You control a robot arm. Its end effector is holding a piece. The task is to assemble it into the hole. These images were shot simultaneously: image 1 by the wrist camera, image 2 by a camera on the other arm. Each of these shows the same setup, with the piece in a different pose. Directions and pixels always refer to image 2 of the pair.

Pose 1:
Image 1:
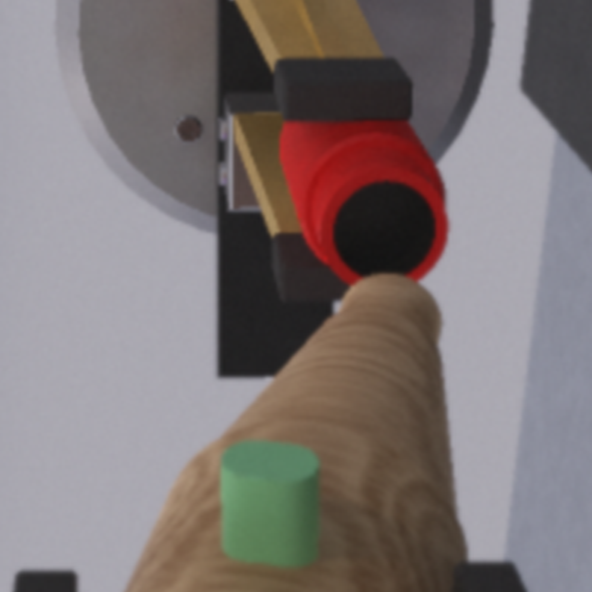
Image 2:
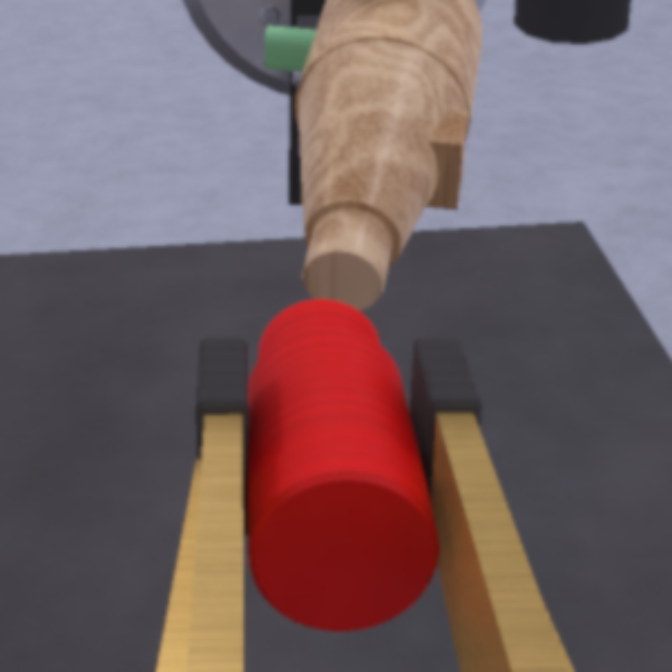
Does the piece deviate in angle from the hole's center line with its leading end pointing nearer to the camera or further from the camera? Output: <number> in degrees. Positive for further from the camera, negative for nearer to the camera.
14.9
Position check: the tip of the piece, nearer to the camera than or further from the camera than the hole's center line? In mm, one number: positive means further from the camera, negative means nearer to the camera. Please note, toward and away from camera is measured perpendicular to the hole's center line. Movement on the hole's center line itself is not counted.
-0.8
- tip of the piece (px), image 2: (342, 282)
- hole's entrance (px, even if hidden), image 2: (319, 355)
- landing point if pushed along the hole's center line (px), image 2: (353, 343)
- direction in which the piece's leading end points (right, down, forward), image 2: [-0.17, 0.63, -0.76]

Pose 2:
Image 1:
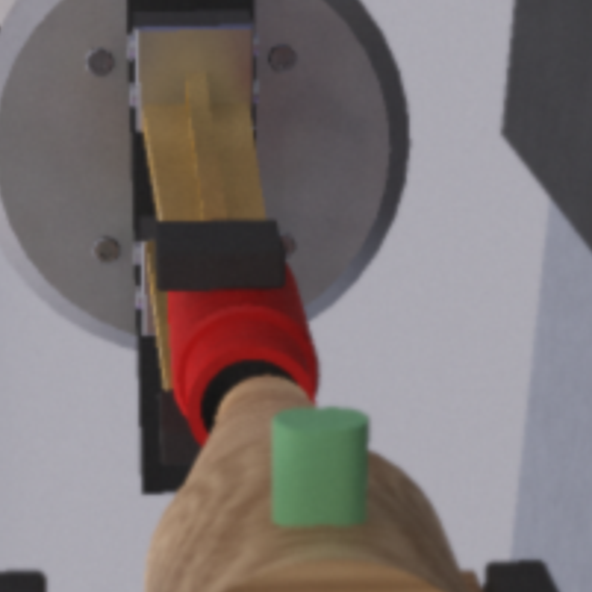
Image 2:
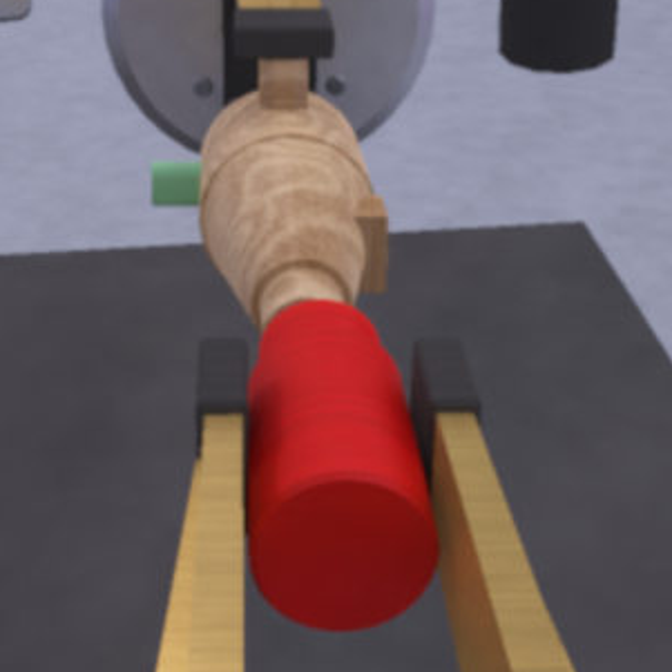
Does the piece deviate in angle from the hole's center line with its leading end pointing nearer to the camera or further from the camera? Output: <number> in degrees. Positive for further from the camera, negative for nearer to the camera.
0.1
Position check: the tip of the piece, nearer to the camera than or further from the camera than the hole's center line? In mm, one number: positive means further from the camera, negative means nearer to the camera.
0.9
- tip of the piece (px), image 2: (306, 335)
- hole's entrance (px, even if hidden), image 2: (319, 355)
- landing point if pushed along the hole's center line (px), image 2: (309, 363)
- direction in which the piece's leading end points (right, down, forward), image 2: [0.06, 0.39, -0.92]

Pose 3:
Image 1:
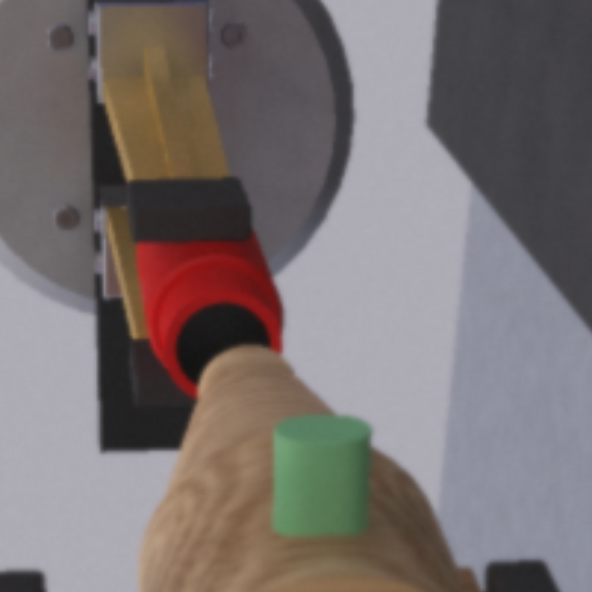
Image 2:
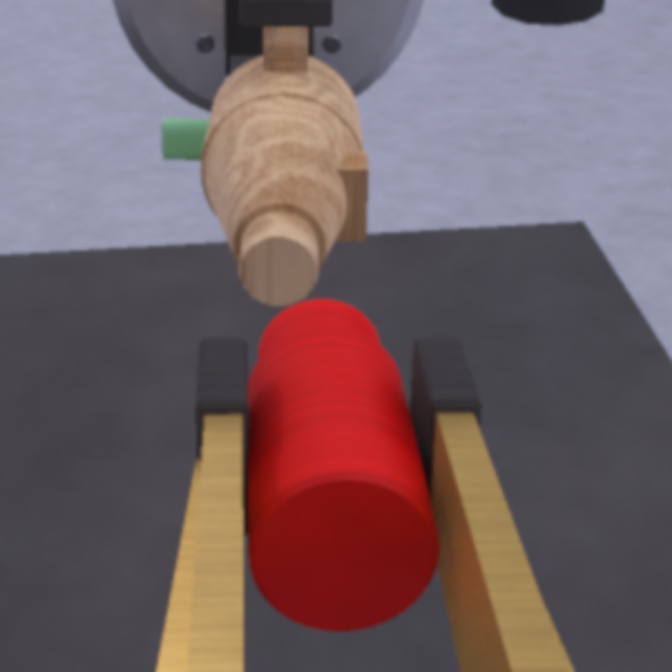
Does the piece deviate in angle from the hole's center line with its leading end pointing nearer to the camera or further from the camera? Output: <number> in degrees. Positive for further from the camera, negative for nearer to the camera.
0.2
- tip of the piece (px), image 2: (278, 271)
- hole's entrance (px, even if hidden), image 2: (319, 355)
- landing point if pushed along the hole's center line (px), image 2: (284, 357)
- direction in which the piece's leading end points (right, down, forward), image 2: [0.00, 0.40, -0.92]

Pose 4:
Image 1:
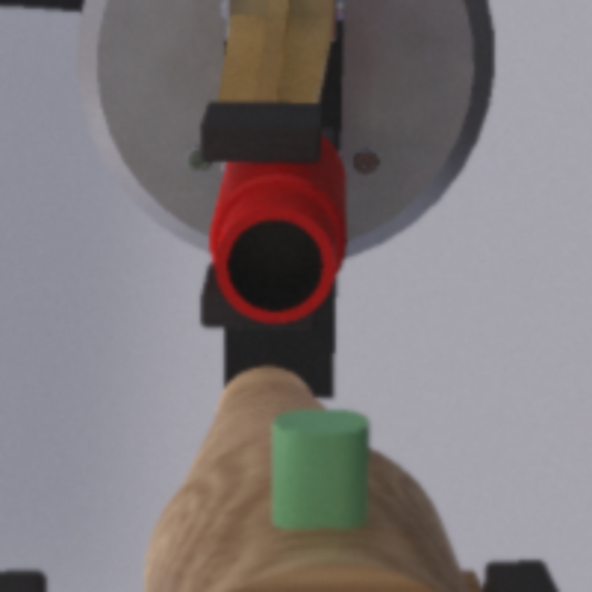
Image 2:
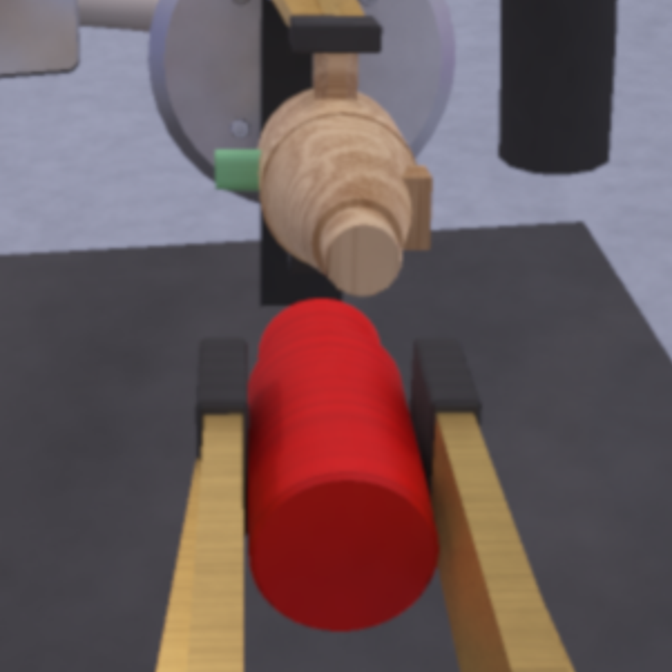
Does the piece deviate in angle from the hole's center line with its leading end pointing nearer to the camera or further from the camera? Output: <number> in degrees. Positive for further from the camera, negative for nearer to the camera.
-6.0
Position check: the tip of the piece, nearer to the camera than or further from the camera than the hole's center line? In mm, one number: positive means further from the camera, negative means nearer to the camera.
1.5
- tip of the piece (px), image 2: (363, 260)
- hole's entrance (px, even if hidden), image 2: (319, 355)
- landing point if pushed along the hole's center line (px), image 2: (384, 355)
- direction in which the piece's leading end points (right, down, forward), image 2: [0.05, 0.29, -0.96]
